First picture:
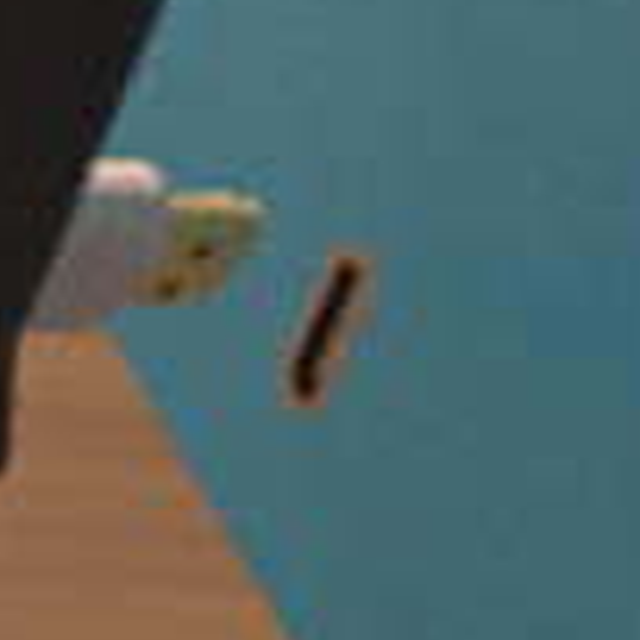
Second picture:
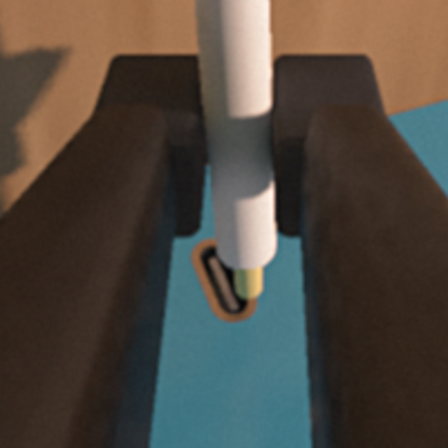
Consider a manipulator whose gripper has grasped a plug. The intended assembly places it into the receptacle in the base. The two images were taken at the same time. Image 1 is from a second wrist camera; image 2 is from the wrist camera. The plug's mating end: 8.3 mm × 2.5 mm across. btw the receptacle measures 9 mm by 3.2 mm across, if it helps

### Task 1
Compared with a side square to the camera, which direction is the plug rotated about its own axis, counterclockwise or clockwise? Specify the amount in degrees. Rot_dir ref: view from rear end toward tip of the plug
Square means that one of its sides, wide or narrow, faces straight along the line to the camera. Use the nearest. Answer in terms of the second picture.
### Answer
clockwise, 4°
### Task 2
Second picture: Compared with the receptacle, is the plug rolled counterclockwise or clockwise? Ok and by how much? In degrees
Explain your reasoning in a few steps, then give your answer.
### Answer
Across its tip, its midline runs from (236, 263) to (261, 263)
Matched to the receptacle, that would run from (237, 267) to (260, 259)
So it's rolled about 22° clockwise
Answer: clockwise, 22°
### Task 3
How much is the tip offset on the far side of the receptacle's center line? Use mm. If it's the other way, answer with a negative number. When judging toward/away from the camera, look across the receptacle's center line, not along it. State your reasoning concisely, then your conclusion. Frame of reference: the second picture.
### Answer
The second picture: tip at (249, 263), receptacle at (223, 279)
The first picture: tip at (229, 253), receptacle at (326, 331)
Let g be the gap along the axis, d the offset away from the second picture's camera, and s the offset to the right in the second picture
s ≈ 2.5 mm
In the second picture it looks 1.7 mm out along the axis: 0.56 g + 0.83 d - 0.01 s = 1.7
In the first picture it looks 5.7 mm out along the axis: 0.85 g + 0.45 d + 0.29 s = 5.7
Solving: g = 7.4 mm, d = -2.9 mm
Answer: -2.9
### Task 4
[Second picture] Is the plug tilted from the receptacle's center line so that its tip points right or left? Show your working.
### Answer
Tip at (249, 263)
30 mm back along its center line: (236, 53)
If it were straight, that would be at (268, 49)
The difference has a component of 31.6 px left
At about 12.19 px/mm, that's 31.6 / 12.19 = 2.6 mm
Its rear end leans asin(2.6 / 30) = 5° that way, so its tip points right
Answer: right
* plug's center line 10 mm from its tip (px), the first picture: (72, 248)
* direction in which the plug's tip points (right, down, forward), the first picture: [0.87, -0.02, 0.49]
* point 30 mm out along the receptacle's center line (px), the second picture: (236, 83)
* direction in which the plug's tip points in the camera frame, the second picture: [0.03, 0.74, 0.67]
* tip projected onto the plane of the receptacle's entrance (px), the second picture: (245, 305)
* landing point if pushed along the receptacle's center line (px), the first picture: (344, 266)
